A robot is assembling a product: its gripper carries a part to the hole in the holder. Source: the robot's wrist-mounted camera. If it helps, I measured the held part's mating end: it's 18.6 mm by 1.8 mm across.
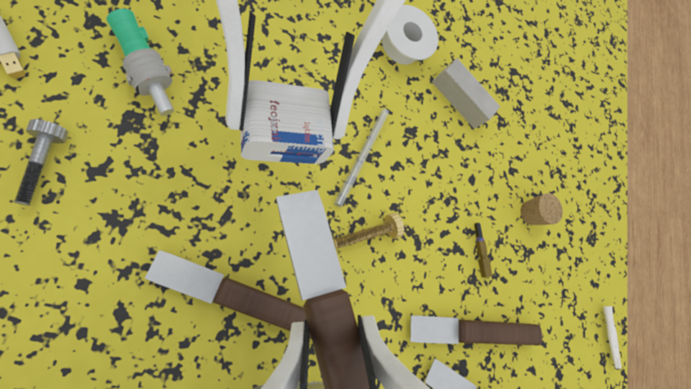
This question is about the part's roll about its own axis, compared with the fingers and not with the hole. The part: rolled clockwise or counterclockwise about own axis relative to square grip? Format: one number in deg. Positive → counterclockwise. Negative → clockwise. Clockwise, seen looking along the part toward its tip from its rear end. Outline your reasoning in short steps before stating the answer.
Across its tip, its midline runs from x=276, y=197 to x=316, y=190
Square in the fingers, that would run from x=275, y=199 to x=318, y=188
So it's rolled about 22° clockwise
So: -22
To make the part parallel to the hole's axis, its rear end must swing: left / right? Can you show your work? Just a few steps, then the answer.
Tip at x=297, y=193
50 mm back along its center line: x=330, y=316
If it were straight, that would be at x=304, y=321
The difference has a component of 26.5 px right
At about 2.67 px/mm, that's 26.5 / 2.67 = 9.9 mm
Its rear end leans asin(9.9 / 50) = 11° that way, so its tip points left
So: Left
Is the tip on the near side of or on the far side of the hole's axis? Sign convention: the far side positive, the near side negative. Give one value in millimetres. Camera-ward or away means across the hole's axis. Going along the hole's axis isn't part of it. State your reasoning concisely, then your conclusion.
Tip at x=297, y=193, hole at x=295, y=155
Gap along the axis ≈ 15.8 mm
Pushed straight in, it lands at x=295, y=157
Its miss has a component of 2.4 px to the far side
Scale that way ≈ 0.96 px/mm
Offset = 2.4 / 0.96 = 2.5 mm
So: 2.5
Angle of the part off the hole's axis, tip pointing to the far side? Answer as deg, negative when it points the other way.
-4
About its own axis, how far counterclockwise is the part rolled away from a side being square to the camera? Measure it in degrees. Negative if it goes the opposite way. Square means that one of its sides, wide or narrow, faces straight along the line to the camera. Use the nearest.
-21
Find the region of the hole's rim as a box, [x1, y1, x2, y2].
[269, 151, 319, 158]
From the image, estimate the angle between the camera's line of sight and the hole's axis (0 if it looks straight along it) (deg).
66°
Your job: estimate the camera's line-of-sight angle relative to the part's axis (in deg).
76°
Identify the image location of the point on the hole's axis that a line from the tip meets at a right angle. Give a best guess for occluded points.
x=297, y=191
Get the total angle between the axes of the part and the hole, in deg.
12°
